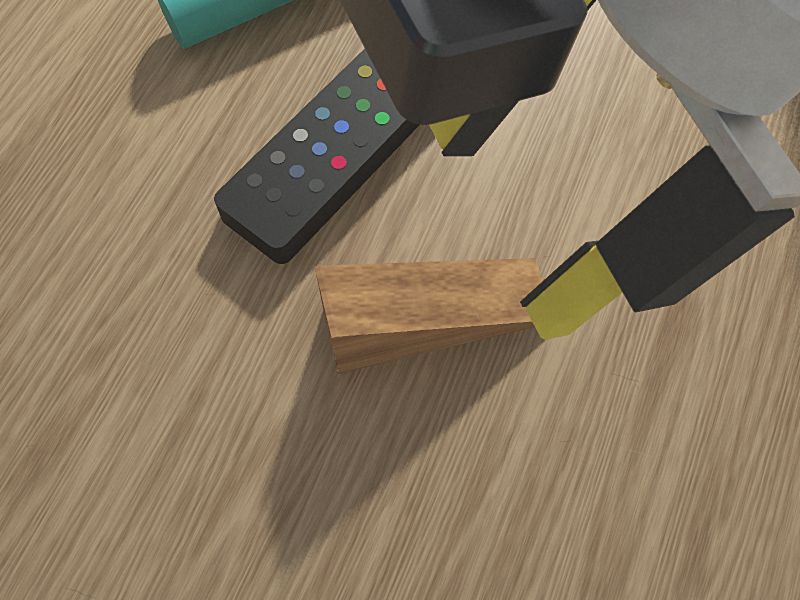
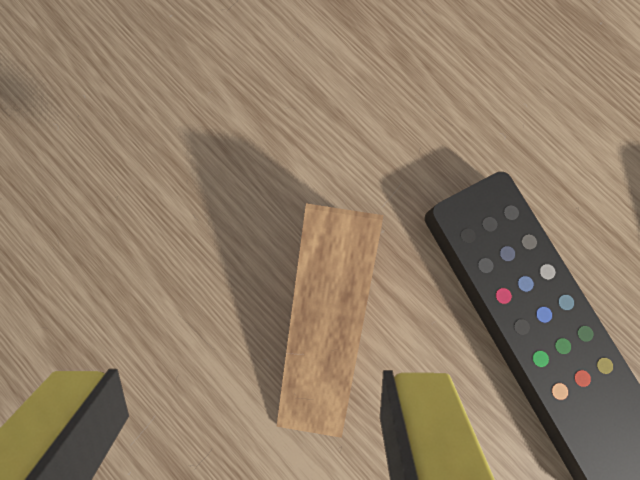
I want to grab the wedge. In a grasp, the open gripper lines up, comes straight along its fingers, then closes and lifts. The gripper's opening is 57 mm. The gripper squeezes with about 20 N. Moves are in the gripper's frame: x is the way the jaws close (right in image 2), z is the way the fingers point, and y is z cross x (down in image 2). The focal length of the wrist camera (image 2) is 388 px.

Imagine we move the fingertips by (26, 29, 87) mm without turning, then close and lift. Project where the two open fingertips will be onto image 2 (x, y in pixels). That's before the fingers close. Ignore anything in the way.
(283, 302) and (408, 303)

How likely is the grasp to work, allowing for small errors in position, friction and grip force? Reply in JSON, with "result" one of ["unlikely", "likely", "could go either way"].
{"result": "likely"}

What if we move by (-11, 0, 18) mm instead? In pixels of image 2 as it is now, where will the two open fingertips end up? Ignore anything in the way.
(115, 341) and (328, 342)
